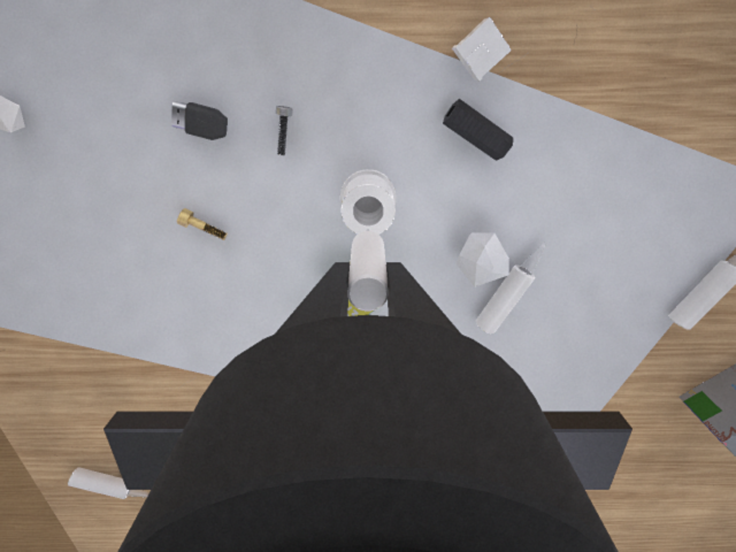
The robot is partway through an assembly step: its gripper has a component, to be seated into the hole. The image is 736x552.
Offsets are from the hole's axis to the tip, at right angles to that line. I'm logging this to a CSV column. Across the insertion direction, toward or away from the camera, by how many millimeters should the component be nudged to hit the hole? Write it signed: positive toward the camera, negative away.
5.2
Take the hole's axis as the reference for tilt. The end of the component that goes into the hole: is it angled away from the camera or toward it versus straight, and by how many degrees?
Away from the camera, 3°
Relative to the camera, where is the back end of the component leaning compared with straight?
Toward the camera
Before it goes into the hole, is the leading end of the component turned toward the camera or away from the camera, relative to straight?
away
